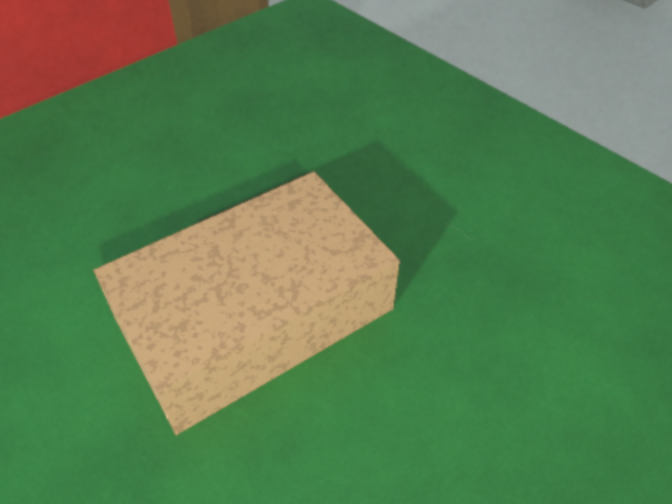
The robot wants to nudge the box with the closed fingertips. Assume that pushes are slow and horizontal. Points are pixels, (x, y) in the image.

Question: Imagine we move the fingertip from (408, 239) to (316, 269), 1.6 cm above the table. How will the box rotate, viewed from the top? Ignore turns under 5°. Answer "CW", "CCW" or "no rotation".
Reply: no rotation
